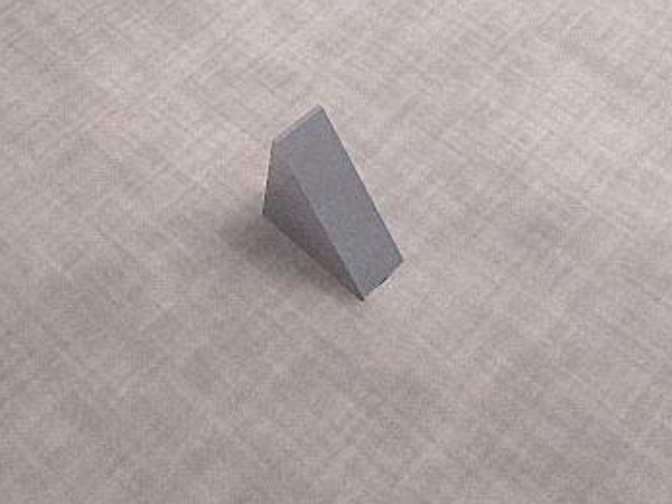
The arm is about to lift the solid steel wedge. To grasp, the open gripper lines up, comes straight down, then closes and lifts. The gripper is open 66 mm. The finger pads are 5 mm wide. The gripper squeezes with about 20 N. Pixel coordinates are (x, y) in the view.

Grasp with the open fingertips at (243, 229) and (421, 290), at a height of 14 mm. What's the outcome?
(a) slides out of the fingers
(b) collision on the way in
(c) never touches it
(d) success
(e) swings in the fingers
a
